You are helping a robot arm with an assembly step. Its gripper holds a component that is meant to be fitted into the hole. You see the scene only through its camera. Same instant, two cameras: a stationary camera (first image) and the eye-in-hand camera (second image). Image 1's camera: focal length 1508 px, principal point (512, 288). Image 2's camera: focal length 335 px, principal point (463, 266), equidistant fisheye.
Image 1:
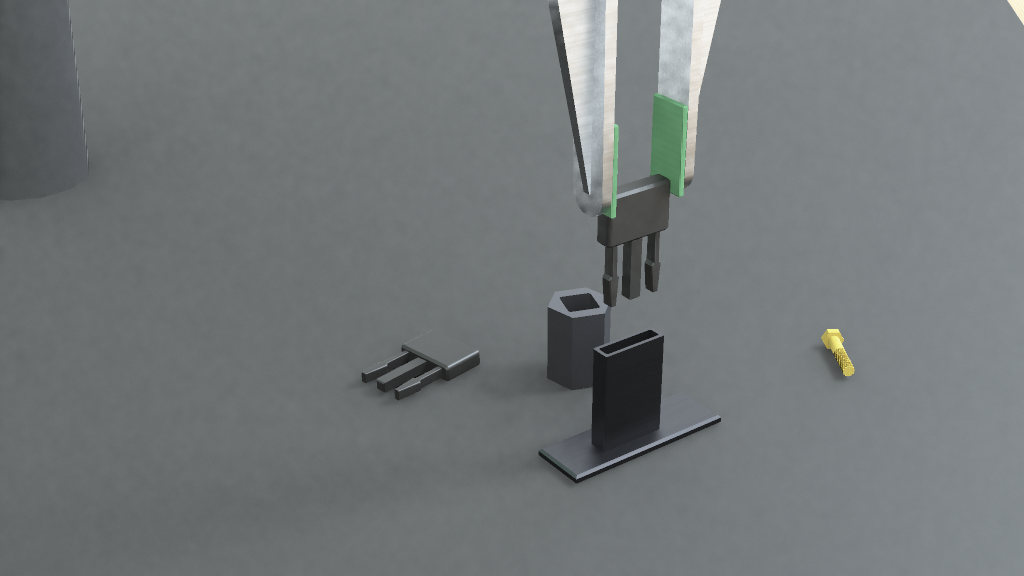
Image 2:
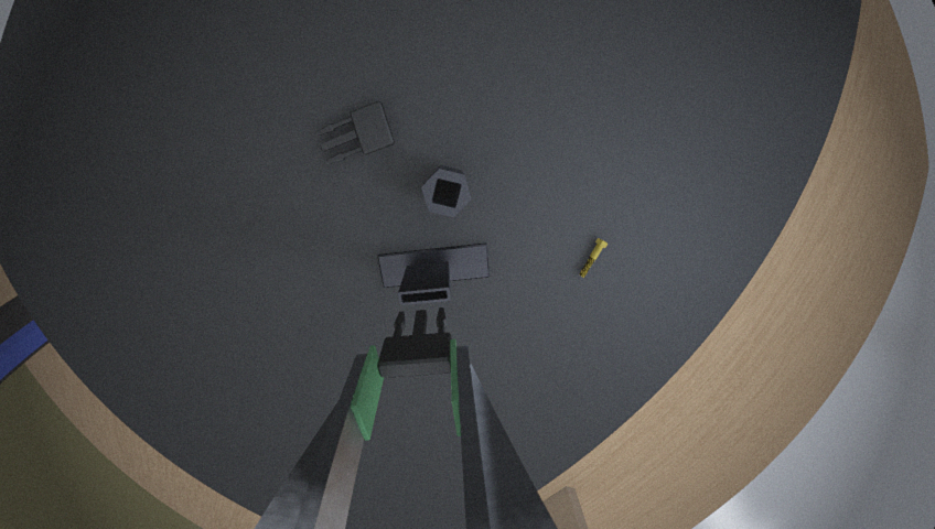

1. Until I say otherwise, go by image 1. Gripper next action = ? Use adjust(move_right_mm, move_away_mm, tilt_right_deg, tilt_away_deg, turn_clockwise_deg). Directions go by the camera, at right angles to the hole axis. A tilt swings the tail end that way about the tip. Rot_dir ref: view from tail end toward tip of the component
adjust(0.0, 0.0, 0, 0, 0)
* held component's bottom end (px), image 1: (630, 296)
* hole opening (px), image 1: (629, 341)
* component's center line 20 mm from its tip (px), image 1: (632, 246)
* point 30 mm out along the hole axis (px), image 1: (631, 267)
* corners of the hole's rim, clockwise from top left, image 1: (598, 348), (650, 329), (659, 334), (607, 354)
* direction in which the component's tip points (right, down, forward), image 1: [0.00, 0.89, 0.46]
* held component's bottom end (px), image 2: (421, 313)
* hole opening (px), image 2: (424, 296)
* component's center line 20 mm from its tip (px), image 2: (418, 335)
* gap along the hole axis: 18.4 mm
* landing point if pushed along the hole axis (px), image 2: (424, 296)
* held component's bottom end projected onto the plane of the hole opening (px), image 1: (629, 341)
